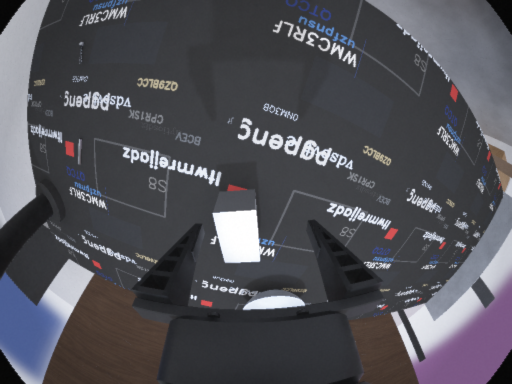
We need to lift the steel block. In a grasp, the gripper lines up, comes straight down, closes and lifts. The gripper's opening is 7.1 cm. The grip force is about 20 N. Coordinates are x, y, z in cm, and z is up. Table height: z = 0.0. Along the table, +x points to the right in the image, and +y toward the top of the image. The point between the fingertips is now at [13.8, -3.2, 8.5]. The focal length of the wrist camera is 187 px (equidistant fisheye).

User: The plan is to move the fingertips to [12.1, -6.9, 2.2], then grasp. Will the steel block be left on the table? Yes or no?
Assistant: No

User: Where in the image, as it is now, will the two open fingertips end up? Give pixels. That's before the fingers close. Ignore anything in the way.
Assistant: [205, 219] and [271, 217]

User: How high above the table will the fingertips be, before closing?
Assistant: 2.2 cm

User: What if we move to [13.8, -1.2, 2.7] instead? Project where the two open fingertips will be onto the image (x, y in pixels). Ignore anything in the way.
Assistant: [214, 171] and [293, 168]

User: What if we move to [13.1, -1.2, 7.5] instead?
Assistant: [192, 196] and [297, 193]
